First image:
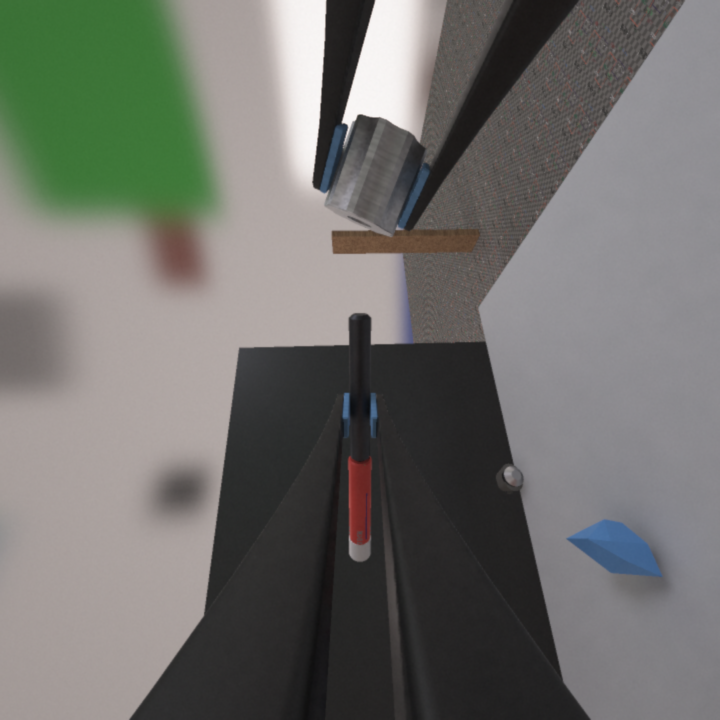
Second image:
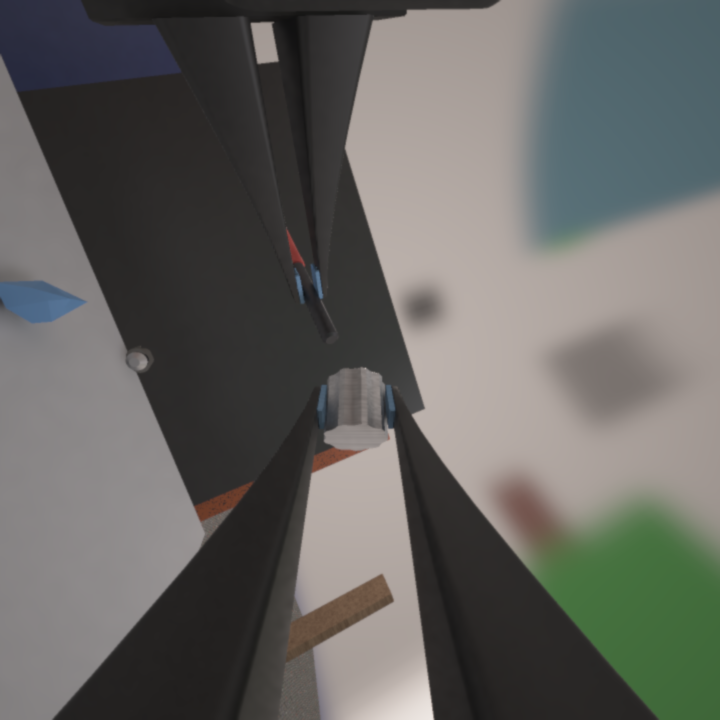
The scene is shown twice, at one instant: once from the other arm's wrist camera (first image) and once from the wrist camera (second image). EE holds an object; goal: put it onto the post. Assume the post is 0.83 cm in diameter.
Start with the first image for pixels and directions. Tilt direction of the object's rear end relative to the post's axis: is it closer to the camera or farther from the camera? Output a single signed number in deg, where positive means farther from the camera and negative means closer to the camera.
-1
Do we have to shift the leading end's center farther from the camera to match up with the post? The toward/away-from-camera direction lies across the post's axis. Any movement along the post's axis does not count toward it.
yes
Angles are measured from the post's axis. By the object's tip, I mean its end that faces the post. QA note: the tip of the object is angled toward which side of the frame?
Left
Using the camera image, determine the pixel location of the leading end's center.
(359, 221)
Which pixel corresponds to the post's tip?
(360, 314)
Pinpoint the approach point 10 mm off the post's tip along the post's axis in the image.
(360, 285)
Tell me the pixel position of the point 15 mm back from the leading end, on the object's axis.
(377, 171)
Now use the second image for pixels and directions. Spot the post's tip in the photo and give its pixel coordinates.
(331, 340)
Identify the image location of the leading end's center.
(355, 383)
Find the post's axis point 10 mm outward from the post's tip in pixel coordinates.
(338, 355)
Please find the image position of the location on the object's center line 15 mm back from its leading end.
(355, 416)
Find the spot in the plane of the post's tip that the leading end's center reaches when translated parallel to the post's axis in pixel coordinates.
(331, 333)
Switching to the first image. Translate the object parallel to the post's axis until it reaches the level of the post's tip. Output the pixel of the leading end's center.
(359, 316)
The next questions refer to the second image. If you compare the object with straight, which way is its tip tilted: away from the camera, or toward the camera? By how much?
Away from the camera, 6 degrees
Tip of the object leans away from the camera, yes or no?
Yes
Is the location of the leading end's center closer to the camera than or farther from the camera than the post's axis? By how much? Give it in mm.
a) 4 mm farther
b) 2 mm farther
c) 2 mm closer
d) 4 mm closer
d
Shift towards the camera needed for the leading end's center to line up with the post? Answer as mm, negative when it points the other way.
-4
